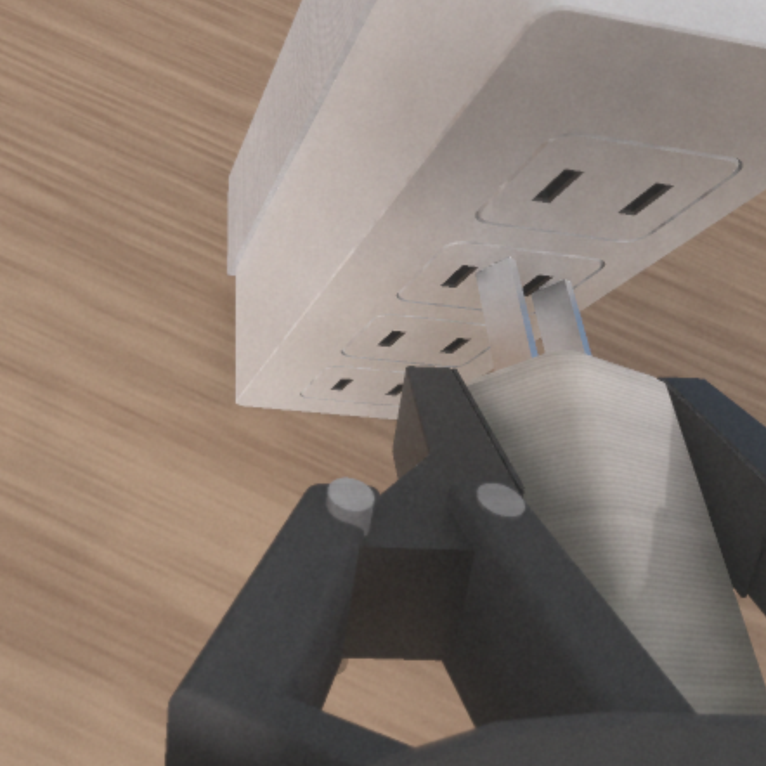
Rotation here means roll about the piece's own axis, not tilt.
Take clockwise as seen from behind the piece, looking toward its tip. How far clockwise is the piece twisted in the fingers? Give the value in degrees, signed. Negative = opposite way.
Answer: 28
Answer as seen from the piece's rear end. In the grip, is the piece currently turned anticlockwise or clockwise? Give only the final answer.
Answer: Clockwise
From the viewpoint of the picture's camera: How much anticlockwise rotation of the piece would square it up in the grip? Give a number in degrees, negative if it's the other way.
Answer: 28
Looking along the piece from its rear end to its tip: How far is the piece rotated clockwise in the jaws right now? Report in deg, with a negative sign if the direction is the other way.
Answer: 28
